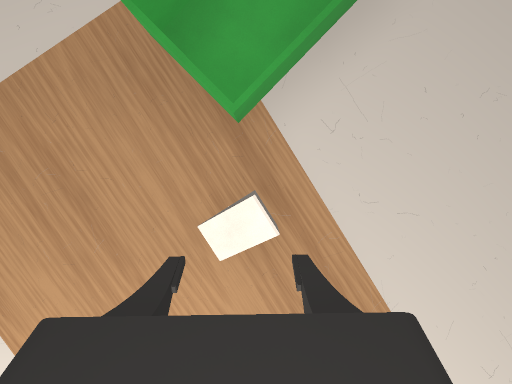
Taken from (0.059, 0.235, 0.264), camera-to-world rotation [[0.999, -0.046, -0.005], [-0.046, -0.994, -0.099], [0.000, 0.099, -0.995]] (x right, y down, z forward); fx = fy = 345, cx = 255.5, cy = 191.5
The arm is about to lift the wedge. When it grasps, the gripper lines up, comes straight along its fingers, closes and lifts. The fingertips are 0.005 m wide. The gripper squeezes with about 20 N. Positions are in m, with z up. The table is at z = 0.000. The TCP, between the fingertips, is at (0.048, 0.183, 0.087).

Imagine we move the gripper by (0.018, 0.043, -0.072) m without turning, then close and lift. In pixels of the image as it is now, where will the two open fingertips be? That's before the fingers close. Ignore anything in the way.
(226, 170) and (304, 169)

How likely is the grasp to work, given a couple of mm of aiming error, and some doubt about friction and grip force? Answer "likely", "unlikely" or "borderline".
unlikely

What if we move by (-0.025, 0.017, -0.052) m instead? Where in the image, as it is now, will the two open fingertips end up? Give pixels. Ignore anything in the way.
(162, 213) and (246, 212)

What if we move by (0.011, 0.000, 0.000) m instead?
(206, 258) and (313, 257)
